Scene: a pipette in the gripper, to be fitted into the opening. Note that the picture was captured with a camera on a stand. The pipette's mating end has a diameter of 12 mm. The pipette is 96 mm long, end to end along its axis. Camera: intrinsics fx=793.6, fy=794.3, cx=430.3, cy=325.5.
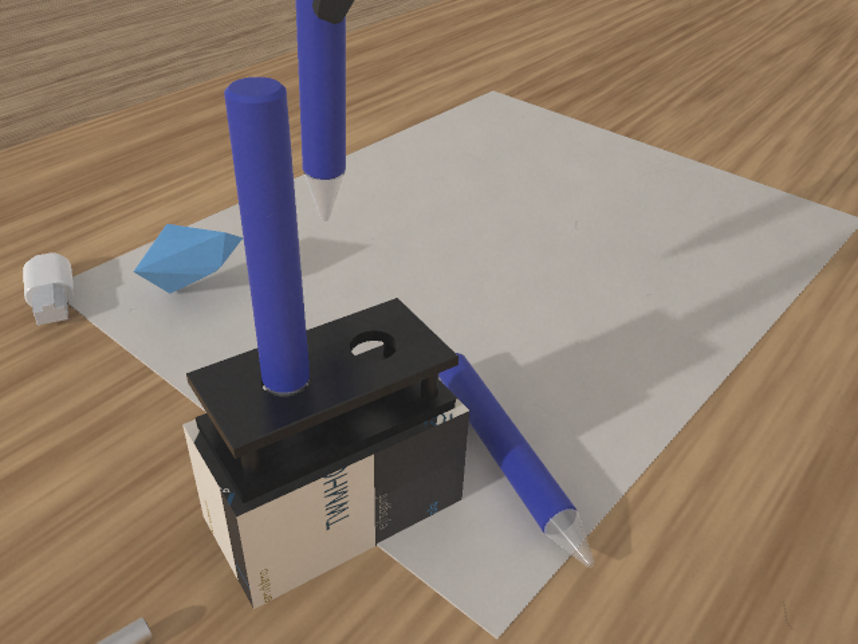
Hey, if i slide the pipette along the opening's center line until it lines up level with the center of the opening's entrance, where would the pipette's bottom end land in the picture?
(328, 268)
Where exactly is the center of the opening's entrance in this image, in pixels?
(373, 345)
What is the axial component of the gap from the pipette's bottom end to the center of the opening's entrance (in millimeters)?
17.9 mm
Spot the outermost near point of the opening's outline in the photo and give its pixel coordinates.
(374, 361)
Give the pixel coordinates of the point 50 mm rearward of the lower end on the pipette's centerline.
(321, 57)
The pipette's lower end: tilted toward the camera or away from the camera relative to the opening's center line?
away
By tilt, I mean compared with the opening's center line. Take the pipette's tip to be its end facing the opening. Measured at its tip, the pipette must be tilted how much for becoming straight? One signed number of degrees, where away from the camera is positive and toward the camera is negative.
-3°
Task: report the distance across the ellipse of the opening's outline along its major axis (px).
47 px
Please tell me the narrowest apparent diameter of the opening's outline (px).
30 px
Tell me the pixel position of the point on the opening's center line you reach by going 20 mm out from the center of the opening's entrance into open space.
(372, 287)
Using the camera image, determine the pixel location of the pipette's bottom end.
(325, 219)
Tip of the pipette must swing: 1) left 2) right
2
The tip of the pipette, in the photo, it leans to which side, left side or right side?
left
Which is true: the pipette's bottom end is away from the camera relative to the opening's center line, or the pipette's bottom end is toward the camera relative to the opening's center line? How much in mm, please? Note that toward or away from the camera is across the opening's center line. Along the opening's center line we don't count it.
away, 39.2 mm
